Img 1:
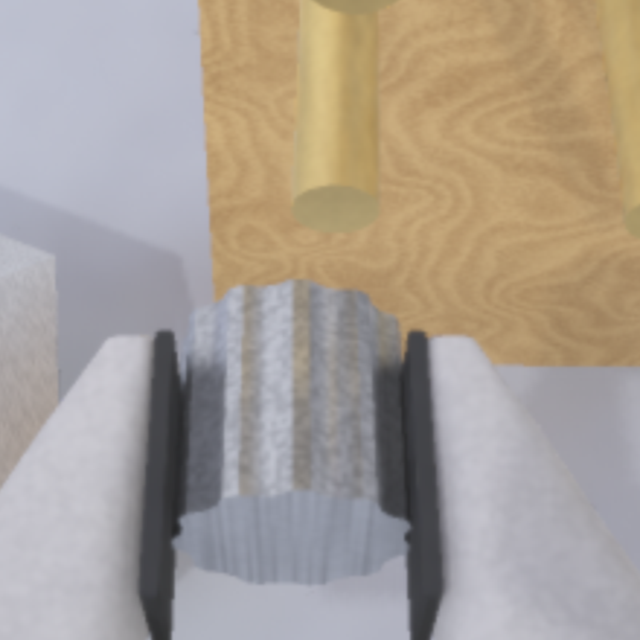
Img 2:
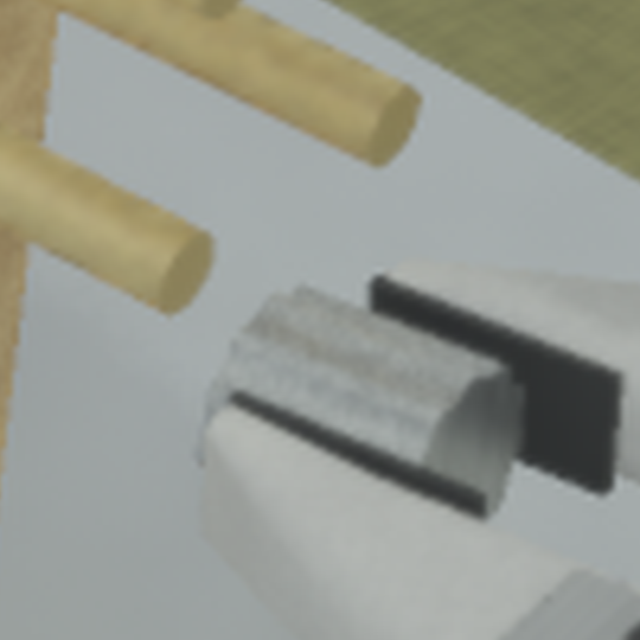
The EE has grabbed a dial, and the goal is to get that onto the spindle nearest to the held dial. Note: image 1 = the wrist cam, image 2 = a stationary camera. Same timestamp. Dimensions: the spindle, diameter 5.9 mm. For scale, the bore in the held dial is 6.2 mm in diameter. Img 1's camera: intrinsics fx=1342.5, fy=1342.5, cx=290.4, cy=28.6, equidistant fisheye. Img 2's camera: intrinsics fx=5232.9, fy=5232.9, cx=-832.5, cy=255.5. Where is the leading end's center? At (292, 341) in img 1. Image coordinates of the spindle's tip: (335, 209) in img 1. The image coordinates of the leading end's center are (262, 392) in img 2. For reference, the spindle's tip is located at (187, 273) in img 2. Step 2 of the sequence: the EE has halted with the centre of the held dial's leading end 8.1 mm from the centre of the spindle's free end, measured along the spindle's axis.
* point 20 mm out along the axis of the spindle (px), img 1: (329, 492)
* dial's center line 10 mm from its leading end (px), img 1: (292, 477)
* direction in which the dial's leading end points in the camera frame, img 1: [0.00, -0.70, 0.71]
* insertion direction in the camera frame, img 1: [0.04, -0.76, 0.65]
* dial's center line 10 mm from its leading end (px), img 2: (400, 450)
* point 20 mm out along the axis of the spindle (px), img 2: (453, 414)
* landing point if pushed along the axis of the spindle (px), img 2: (156, 335)
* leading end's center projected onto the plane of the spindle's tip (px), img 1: (296, 236)

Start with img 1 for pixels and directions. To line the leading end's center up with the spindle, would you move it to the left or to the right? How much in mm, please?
right, 2.6 mm

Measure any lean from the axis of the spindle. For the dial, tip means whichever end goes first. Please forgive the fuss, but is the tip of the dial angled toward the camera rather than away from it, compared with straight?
No

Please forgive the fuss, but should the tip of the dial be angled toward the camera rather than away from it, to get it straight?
Yes

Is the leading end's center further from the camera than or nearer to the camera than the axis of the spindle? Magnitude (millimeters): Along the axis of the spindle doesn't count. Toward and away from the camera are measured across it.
further, 3.6 mm

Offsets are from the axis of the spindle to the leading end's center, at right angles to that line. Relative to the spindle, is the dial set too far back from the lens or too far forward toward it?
Too far back from the lens, 3.6 mm.
